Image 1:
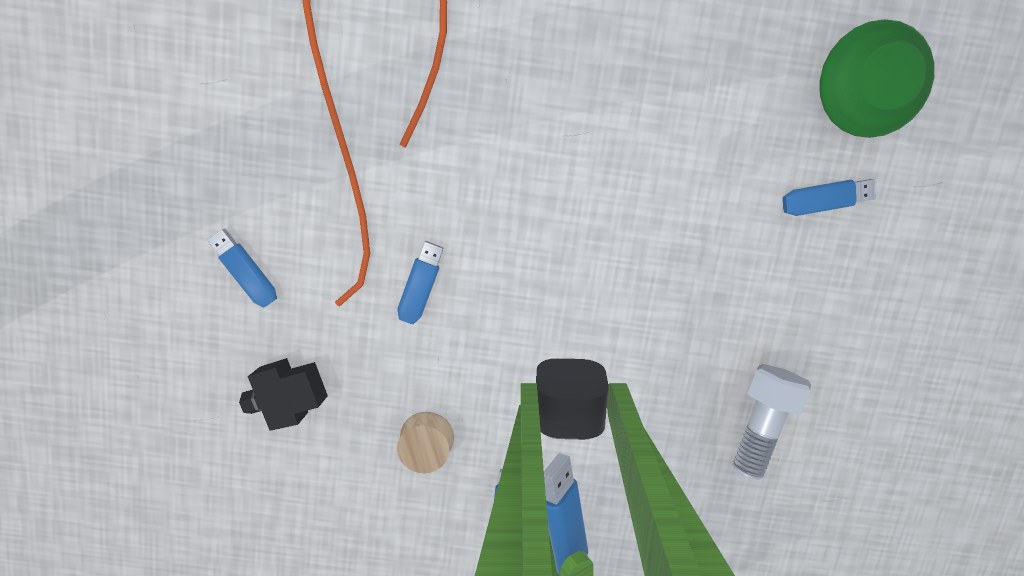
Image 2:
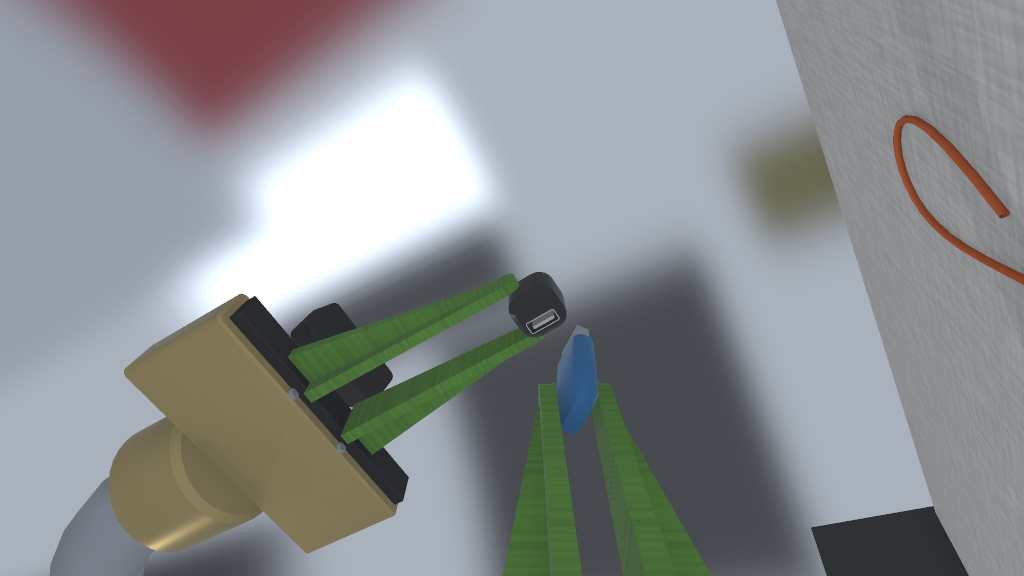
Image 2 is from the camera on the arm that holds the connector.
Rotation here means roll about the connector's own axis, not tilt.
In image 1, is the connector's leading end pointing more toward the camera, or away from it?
toward
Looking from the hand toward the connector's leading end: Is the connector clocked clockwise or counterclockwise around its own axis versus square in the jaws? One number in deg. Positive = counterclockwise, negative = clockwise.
-25
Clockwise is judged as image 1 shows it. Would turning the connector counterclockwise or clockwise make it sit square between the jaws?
clockwise
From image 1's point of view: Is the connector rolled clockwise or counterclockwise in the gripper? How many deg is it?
counterclockwise, 25°
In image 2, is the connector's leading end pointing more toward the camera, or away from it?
away
